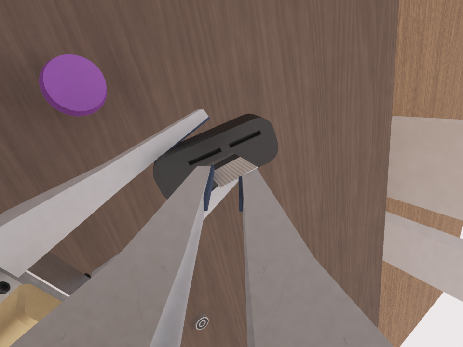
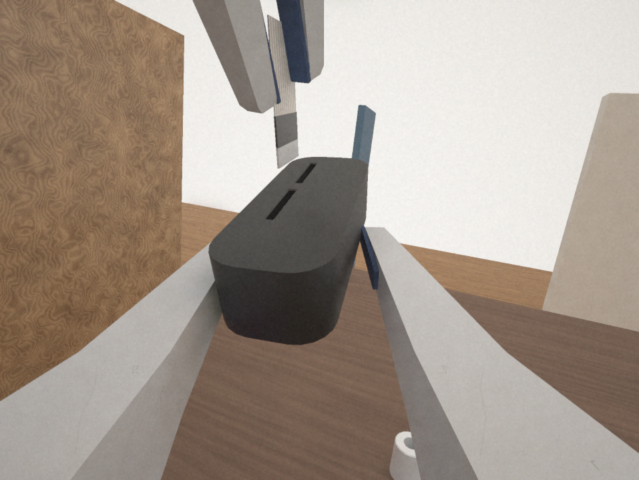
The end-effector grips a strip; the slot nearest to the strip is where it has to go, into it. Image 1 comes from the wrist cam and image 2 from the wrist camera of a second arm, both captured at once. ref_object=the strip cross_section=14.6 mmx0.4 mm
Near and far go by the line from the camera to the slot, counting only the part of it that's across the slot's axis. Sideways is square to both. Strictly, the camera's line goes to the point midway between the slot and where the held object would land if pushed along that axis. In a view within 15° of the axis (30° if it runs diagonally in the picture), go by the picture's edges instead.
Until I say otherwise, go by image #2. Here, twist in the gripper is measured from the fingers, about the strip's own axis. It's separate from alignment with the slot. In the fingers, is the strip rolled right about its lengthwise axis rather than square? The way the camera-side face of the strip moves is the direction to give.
Yes

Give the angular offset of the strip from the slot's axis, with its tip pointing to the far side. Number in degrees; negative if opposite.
-7

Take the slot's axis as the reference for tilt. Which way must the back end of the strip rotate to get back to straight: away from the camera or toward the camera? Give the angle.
Toward the camera, 7°

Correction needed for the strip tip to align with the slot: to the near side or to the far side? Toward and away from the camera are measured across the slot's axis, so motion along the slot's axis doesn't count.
Near side

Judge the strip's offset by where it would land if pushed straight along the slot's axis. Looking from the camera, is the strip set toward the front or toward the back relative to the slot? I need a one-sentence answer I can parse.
It is set toward the back.

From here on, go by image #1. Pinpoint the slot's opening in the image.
(204, 156)

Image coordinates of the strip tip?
(217, 159)

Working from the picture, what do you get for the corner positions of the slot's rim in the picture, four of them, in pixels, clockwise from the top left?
(188, 162), (219, 148), (221, 151), (189, 165)

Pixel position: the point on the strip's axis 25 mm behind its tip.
(237, 176)

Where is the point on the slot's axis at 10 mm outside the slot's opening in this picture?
(208, 163)

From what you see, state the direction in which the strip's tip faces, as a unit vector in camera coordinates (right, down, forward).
[-0.33, -0.27, 0.90]

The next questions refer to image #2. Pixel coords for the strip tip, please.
(288, 161)

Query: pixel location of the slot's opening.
(281, 202)

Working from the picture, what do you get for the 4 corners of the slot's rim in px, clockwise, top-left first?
(288, 189), (295, 189), (272, 219), (264, 218)

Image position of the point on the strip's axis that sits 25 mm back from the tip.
(281, 31)

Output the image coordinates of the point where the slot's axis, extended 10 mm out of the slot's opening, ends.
(277, 159)

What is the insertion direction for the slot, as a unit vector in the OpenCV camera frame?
[0.03, 0.86, 0.51]

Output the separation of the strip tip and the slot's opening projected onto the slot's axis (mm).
8.1 mm

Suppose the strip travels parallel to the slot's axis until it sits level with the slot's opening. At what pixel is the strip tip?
(291, 195)

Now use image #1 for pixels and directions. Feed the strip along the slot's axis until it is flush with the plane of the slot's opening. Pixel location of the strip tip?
(214, 154)

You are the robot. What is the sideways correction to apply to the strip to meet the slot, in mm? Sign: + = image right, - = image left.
-4.3 mm

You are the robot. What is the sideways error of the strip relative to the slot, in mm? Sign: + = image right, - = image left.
+4.3 mm
